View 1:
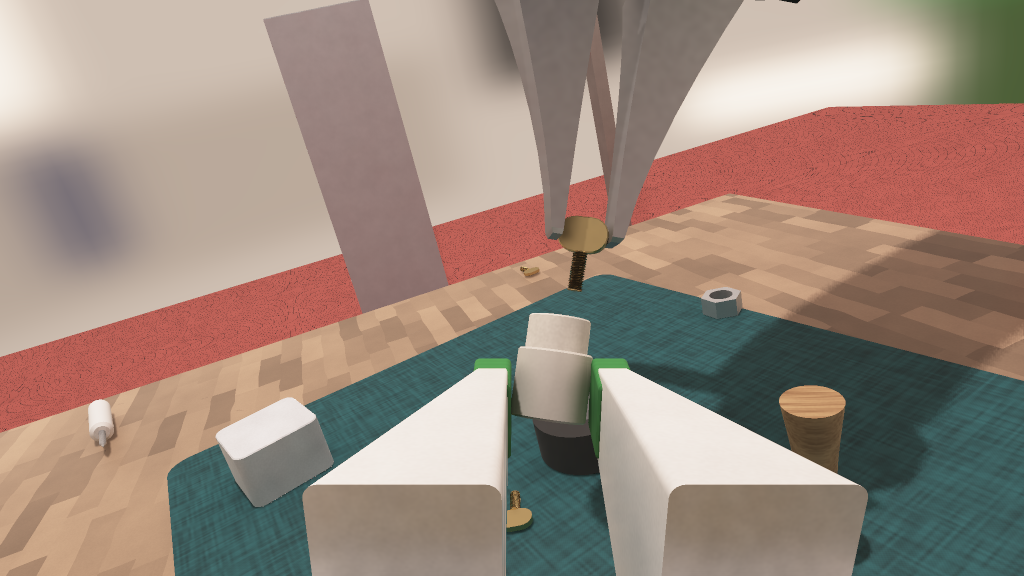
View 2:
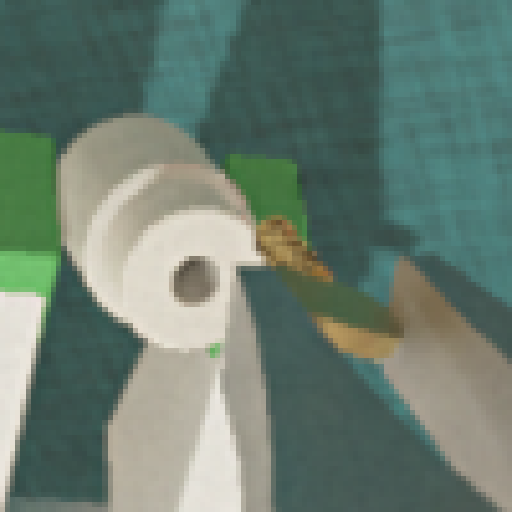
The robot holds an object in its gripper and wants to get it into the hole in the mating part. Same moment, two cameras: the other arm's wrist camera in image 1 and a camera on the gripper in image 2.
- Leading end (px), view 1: (574, 290)
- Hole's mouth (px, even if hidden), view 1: (560, 317)
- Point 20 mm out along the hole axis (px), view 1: (570, 236)
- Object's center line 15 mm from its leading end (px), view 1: (583, 232)
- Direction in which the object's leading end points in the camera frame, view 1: [-0.16, 0.99, -0.06]
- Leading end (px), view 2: (271, 236)
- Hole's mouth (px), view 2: (196, 281)
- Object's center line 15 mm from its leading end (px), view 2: (334, 317)
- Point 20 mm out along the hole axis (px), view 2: (267, 374)
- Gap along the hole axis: 8.2 mm
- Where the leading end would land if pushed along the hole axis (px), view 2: (241, 203)
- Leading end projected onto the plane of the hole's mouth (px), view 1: (570, 322)

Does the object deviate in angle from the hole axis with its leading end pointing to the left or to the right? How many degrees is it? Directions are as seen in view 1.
Left, 1 deg

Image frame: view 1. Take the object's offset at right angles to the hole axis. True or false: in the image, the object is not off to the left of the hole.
True

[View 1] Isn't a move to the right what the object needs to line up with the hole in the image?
No

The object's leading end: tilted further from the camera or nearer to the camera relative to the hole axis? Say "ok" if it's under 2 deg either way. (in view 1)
Further

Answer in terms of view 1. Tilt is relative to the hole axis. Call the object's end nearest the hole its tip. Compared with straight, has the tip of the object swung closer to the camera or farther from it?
farther

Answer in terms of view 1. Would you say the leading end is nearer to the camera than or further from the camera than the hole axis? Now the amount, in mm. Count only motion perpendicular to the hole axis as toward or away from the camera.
Further, 8.2 mm

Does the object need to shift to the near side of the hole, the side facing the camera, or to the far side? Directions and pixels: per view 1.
near

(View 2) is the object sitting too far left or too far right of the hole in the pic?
too far right

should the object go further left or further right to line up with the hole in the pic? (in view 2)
further left
